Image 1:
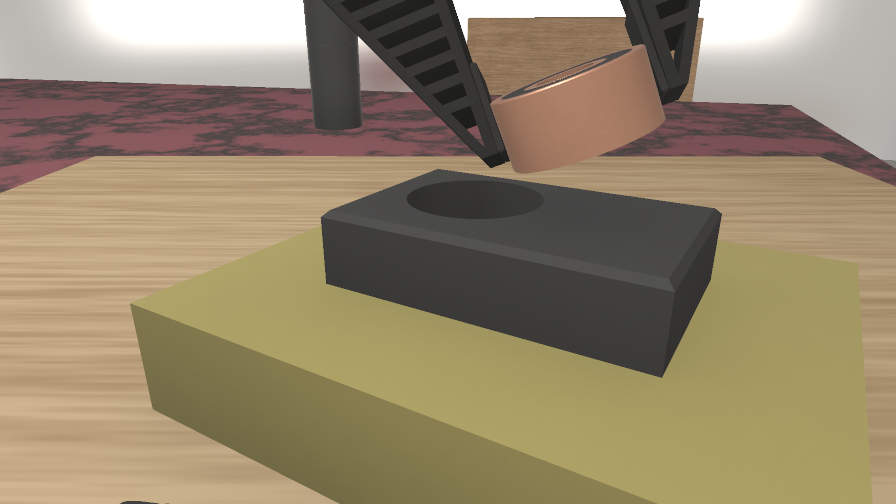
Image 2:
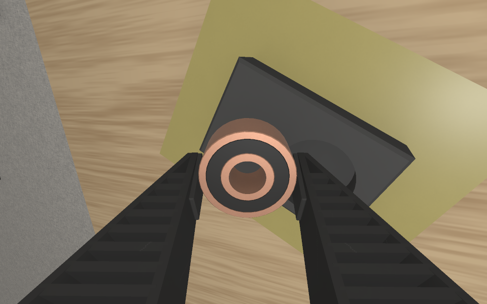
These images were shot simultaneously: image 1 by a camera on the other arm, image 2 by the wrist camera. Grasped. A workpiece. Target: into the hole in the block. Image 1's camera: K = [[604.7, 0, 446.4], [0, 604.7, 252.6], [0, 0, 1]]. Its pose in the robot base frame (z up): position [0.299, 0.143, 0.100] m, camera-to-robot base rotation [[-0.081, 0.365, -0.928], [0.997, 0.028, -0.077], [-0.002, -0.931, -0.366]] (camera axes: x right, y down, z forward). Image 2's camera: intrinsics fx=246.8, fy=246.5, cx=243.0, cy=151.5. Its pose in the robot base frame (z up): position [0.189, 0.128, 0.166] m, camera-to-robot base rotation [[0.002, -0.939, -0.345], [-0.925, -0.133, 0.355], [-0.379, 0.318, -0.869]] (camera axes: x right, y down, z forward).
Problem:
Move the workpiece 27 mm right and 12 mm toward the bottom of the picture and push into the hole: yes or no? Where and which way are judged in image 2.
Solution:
No. Tilt the workpiece's tail end 21 deg left and 3 deg toward the top of the picture, pivoting on its leading end. Then make that move, and guide it straight in.
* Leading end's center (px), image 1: (586, 143)
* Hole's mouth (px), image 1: (475, 197)
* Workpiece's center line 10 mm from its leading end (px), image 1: (573, 104)
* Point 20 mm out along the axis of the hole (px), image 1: (476, 125)
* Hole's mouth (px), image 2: (313, 177)
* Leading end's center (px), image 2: (247, 159)
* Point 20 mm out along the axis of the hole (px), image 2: (306, 196)
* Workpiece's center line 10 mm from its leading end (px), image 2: (247, 169)
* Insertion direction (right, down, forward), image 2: [0.38, -0.32, 0.87]
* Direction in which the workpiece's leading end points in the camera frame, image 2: [0.02, -0.39, 0.92]
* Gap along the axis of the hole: 18 mm
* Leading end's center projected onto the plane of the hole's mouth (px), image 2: (260, 147)
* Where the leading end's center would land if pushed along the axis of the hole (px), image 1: (580, 212)
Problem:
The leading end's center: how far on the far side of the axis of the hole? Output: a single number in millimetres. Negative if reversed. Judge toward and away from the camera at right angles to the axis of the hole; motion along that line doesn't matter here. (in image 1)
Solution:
-10
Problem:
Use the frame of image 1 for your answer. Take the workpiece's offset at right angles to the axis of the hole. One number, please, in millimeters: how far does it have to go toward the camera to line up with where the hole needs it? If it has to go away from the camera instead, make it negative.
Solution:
-10 mm
